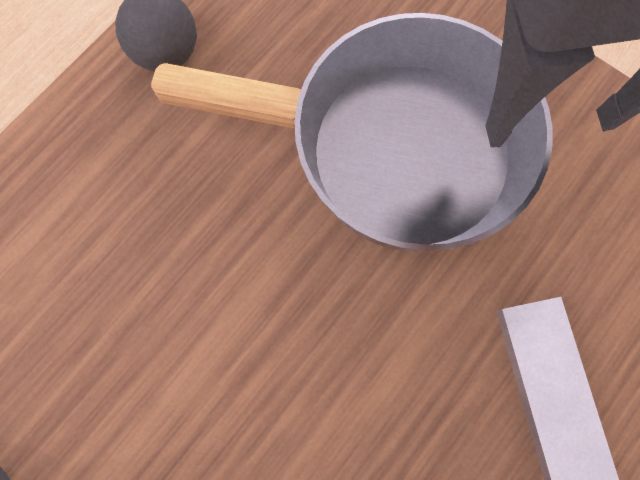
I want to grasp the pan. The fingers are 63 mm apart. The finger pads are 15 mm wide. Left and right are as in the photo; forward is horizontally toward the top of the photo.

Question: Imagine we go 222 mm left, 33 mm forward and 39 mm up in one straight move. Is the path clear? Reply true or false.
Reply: true
